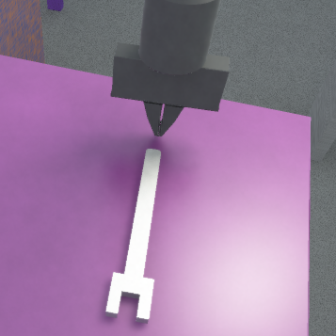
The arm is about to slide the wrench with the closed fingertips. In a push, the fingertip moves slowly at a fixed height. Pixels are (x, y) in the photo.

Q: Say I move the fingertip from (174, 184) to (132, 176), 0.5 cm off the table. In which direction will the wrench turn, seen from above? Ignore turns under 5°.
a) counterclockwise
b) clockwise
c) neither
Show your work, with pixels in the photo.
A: In the photo, it goes mostly left.
The center of mass is at (140, 231).
The push's line passes above the center of mass.
Pushing left, above the center of mass, turns it counterclockwise.
Answer: a
